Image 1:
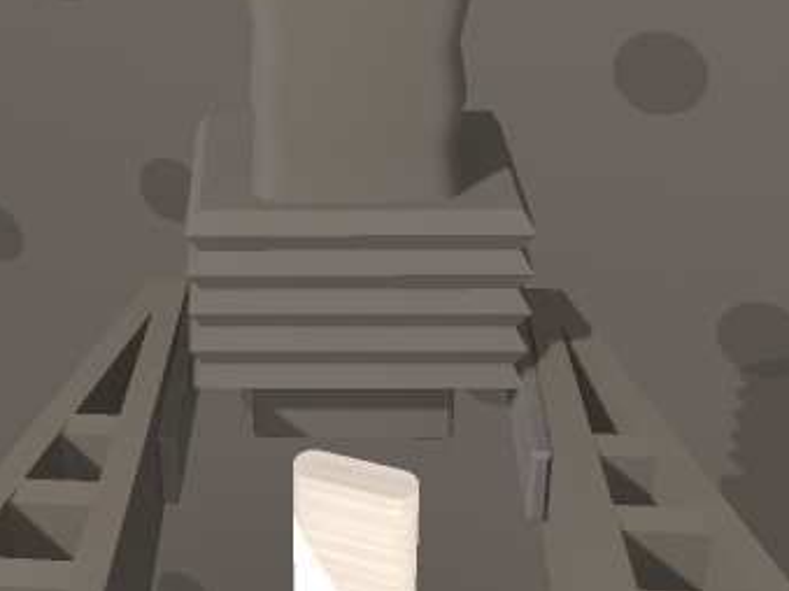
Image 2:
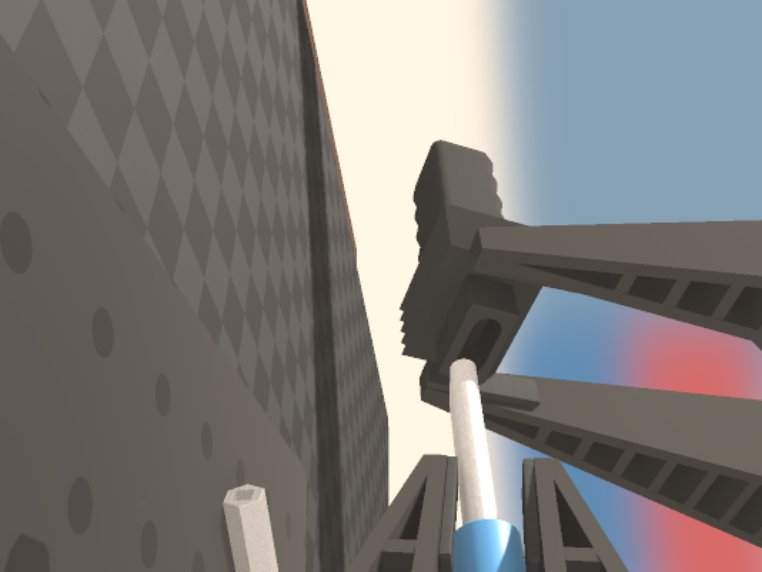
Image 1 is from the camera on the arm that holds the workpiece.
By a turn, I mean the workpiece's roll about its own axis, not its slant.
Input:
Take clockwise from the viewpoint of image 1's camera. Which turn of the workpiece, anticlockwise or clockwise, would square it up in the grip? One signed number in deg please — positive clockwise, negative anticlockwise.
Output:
3
